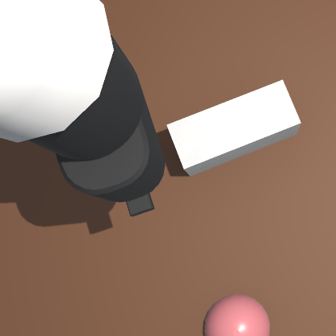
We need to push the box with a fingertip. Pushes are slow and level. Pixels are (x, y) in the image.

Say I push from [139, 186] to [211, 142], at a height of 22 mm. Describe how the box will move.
It slides along with almost no turn.

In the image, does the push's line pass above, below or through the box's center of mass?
Through it

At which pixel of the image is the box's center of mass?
[234, 129]

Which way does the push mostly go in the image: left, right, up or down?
right
